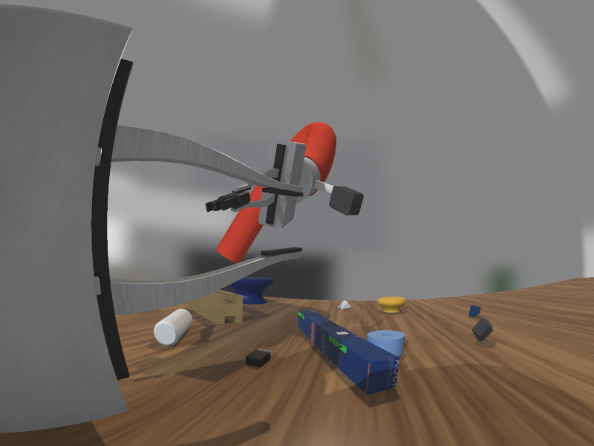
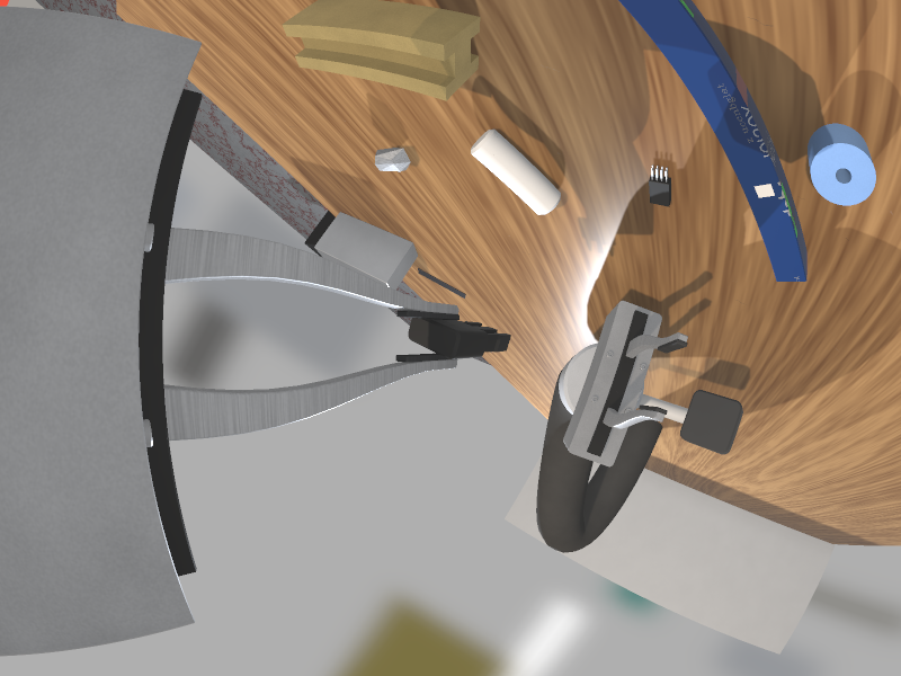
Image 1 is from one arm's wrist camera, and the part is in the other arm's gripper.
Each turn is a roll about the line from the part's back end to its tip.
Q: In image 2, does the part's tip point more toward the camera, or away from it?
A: Away
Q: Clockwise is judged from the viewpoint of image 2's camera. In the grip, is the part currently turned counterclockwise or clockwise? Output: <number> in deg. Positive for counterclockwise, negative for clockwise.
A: -18
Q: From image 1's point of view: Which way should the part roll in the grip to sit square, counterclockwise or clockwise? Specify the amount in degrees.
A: 18 deg clockwise
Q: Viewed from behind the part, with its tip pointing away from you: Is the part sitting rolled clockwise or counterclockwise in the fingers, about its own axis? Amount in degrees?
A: 18 deg clockwise
